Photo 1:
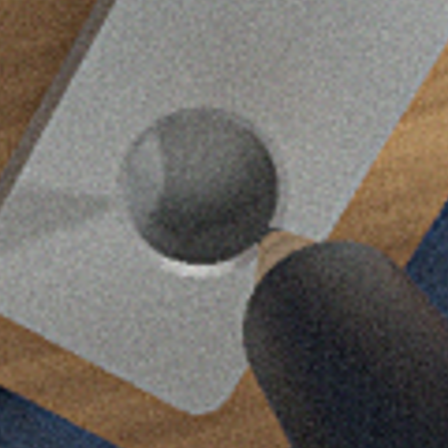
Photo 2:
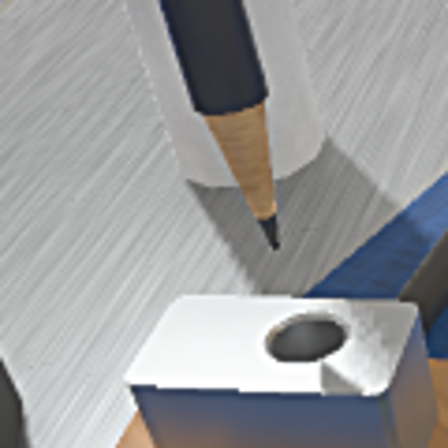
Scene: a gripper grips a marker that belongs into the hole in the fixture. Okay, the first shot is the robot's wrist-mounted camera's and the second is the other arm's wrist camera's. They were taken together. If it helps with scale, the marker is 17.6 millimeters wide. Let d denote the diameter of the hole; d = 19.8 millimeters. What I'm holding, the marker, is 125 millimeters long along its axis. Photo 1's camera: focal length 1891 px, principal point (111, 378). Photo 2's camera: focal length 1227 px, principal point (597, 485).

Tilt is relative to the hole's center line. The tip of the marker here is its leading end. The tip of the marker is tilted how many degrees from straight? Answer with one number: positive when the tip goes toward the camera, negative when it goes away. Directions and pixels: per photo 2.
+5°

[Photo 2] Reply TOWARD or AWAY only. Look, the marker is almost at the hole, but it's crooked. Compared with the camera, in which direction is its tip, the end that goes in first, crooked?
TOWARD

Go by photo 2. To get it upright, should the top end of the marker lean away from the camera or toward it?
toward

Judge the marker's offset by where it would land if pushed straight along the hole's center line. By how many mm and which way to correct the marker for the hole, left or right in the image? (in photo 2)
1.2 mm right

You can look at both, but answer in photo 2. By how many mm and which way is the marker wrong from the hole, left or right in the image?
1.2 mm left

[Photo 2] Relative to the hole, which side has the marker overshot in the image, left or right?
Left

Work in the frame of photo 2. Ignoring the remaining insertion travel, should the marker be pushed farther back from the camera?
No.
